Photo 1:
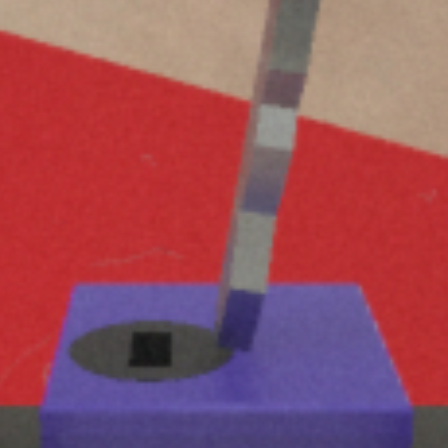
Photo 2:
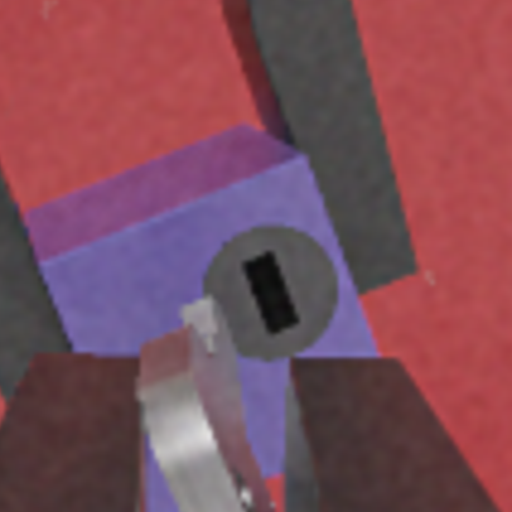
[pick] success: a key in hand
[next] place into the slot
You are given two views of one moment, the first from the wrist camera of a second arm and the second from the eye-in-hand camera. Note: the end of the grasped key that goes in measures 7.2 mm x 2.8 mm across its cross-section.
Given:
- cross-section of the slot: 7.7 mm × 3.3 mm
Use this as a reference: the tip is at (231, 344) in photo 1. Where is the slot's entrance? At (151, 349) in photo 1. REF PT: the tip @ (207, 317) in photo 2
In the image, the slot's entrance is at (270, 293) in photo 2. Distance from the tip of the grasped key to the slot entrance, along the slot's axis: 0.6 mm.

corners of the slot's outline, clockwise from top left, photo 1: (132, 332), (172, 332), (171, 367), (128, 367)
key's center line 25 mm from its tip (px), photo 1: (288, 32)
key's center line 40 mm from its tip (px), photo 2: (218, 486)
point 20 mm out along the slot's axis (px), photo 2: (319, 345)
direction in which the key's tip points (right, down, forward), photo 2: [-0.01, -0.24, 0.97]
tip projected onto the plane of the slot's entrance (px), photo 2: (206, 316)
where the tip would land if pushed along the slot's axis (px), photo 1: (231, 351)
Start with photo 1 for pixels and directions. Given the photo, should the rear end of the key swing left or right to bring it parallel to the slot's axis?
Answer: left
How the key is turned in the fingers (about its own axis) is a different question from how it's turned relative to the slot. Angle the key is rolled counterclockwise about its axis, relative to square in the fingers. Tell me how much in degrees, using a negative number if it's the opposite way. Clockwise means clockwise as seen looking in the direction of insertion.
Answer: +24
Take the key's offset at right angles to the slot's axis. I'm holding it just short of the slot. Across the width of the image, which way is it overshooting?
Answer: To the right.
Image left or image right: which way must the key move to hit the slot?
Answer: Image left
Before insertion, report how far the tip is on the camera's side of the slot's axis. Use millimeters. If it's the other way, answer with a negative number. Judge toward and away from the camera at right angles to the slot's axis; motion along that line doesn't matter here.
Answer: 0
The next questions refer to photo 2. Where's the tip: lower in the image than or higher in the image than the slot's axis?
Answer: lower
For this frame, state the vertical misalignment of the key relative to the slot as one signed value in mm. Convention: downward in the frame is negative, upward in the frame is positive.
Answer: -2 mm
